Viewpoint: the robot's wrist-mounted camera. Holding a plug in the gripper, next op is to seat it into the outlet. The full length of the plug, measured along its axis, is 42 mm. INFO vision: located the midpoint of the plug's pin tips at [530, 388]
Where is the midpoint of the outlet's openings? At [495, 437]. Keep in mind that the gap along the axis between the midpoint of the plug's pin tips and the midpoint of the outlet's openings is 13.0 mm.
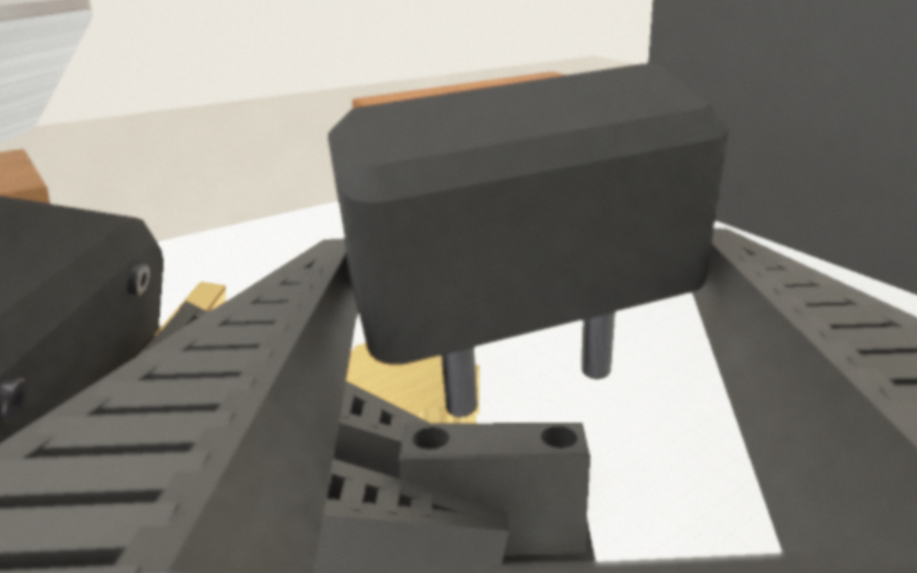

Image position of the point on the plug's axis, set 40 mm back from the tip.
[528, 121]

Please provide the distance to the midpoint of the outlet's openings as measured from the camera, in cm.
11.7 cm

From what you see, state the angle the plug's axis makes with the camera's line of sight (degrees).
43 degrees

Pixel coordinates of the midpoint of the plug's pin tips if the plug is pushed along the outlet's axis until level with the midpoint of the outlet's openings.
[527, 471]

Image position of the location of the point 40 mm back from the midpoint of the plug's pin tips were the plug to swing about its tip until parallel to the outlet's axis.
[540, 91]

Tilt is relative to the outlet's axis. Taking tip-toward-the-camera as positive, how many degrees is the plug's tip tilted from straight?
-15 degrees

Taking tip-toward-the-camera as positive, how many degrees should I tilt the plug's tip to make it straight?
15 degrees

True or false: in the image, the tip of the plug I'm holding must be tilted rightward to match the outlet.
False

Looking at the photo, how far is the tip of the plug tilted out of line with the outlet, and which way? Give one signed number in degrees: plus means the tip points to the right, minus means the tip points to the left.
2°

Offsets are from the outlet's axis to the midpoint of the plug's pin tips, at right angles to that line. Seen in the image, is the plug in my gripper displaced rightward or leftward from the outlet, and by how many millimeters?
Rightward, 4.8 mm

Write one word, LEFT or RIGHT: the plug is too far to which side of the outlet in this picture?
RIGHT

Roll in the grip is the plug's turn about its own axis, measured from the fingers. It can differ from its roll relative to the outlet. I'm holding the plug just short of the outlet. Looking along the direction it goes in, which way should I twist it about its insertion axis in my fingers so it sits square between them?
Clockwise

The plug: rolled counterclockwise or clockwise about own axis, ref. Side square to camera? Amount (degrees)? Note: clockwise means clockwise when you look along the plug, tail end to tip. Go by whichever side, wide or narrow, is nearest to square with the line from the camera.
Counterclockwise, 19 degrees

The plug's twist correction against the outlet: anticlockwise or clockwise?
The twist correction is clockwise.

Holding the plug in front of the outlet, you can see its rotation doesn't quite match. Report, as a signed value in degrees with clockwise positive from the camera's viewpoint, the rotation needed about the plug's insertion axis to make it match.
+16 degrees

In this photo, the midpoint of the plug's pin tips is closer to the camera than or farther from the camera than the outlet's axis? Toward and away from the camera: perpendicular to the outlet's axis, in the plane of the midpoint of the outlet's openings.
Closer

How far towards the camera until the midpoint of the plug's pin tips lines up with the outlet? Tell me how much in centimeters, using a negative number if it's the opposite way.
-0.74
